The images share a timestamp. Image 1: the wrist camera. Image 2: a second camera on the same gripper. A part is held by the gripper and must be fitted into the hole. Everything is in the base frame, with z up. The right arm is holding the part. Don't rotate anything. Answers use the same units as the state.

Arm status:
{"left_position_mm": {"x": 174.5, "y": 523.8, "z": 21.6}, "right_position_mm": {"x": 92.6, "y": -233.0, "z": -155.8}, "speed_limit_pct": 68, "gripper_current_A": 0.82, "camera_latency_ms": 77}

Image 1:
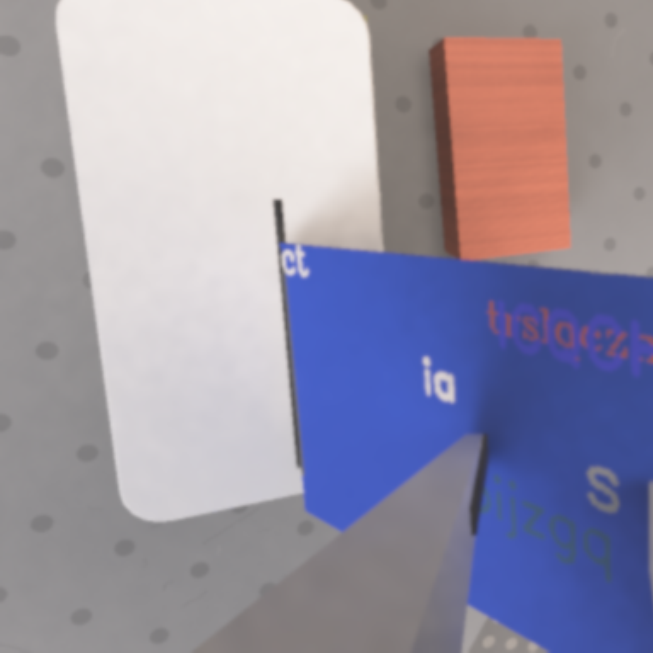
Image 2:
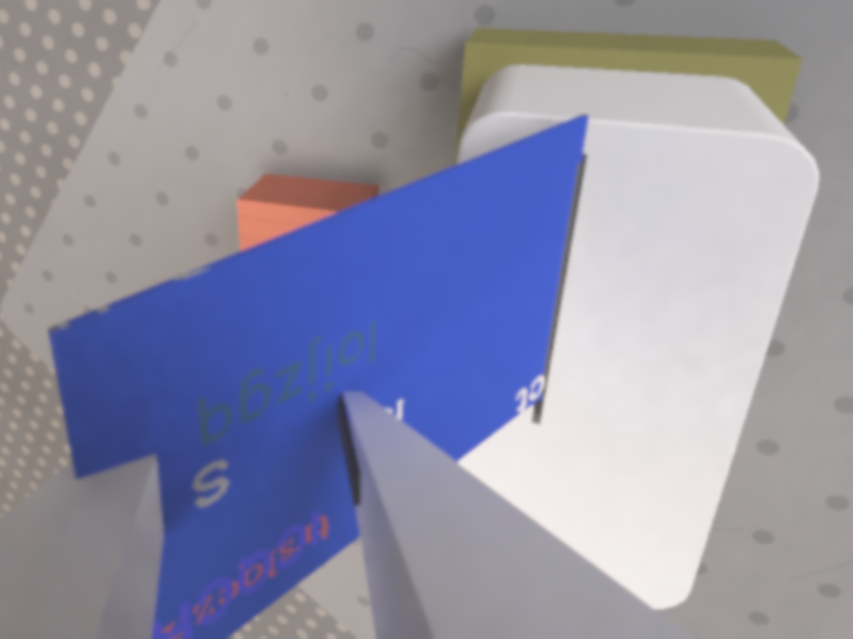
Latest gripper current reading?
0.82 A

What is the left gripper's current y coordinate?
523.8 mm

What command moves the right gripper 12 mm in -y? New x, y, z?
{"x": 92.6, "y": -245.0, "z": -155.8}
